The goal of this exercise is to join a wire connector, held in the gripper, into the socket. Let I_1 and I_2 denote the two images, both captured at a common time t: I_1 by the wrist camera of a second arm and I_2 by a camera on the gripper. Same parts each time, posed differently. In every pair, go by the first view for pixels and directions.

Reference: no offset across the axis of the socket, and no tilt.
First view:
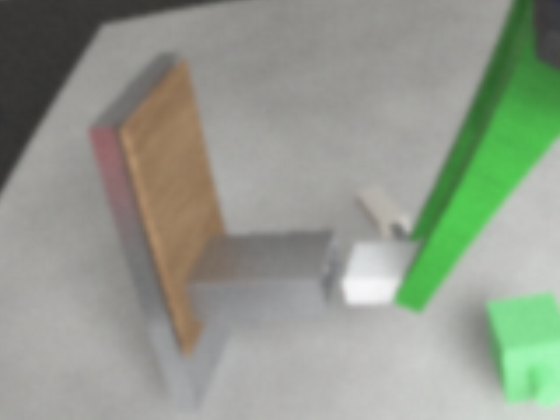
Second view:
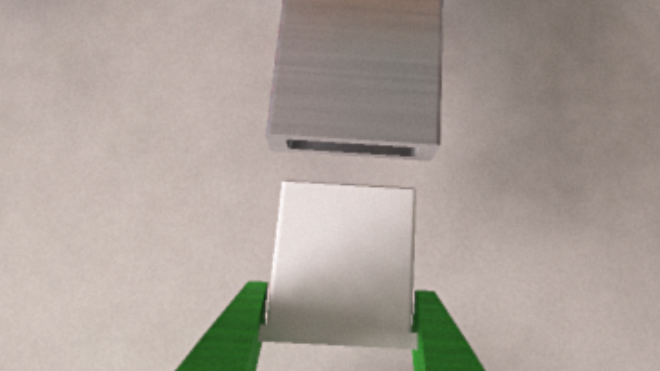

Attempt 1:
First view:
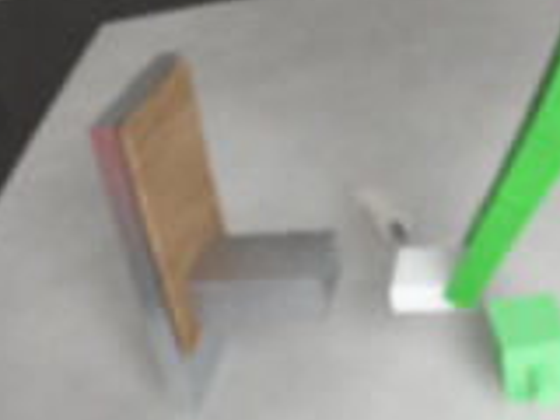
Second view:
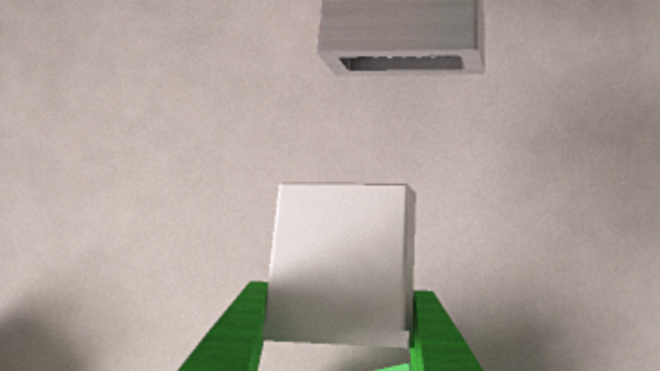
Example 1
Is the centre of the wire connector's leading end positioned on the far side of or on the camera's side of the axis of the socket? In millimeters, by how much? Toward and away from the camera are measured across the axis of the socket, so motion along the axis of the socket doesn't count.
Camera's side, 7.3 mm
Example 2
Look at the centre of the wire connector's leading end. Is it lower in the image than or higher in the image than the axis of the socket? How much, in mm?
Lower, 2.3 mm
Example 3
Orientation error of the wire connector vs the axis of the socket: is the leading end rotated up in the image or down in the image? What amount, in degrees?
Down, 1°
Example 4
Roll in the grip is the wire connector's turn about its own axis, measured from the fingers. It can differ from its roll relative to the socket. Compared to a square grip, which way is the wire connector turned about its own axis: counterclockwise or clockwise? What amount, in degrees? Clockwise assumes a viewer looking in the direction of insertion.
Counterclockwise, 15°
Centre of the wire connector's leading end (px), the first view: [396, 279]
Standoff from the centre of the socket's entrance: 20.3 mm

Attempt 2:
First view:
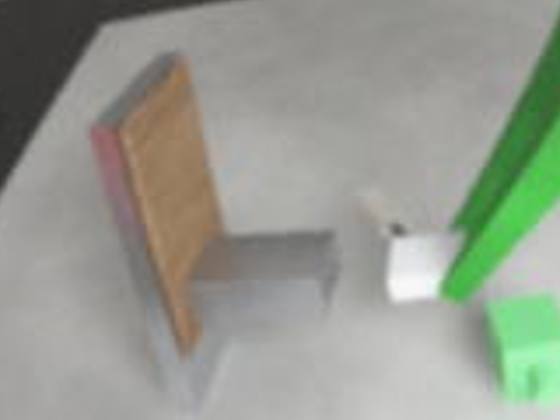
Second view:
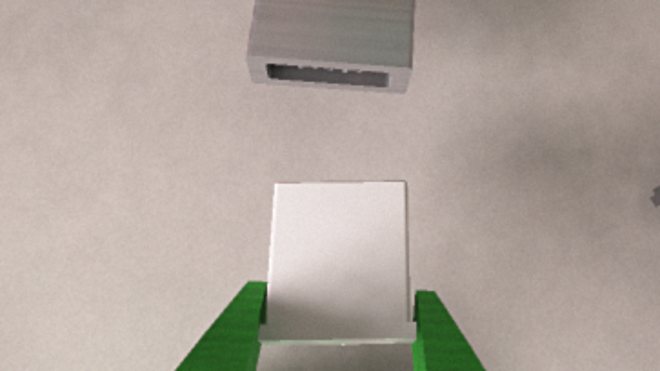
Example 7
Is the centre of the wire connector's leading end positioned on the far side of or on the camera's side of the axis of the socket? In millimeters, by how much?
Far side, 4.2 mm
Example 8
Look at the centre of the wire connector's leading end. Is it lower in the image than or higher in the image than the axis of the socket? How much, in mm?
Higher, 0.5 mm
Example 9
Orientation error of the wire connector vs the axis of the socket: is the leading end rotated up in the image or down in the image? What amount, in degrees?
Down, 4°
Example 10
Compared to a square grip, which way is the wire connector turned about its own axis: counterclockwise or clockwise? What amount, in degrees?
Counterclockwise, 4°
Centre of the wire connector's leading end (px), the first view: [391, 269]
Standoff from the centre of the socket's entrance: 17.0 mm

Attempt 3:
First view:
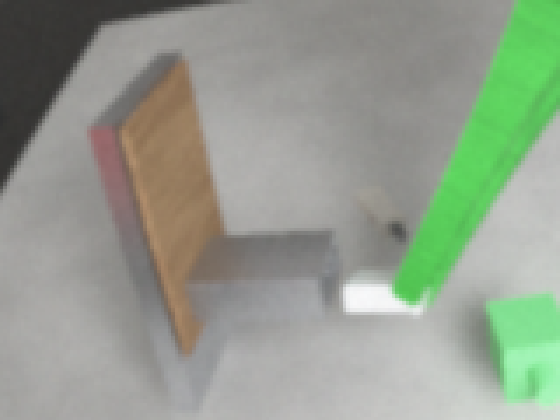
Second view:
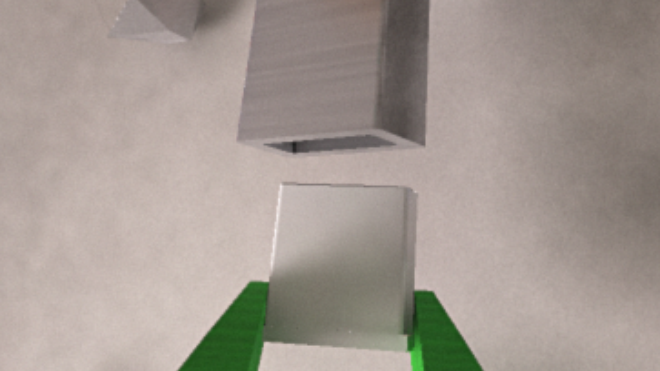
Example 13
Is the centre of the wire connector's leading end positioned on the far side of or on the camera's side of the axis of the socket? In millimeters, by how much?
Far side, 3.4 mm
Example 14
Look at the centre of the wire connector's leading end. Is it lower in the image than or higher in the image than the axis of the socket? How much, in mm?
Lower, 4.9 mm
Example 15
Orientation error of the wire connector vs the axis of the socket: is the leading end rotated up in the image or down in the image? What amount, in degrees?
Up, 1°
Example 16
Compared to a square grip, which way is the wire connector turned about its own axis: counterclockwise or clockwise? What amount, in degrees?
Counterclockwise, 17°
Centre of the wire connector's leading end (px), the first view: [352, 289]
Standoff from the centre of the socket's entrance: 5.3 mm
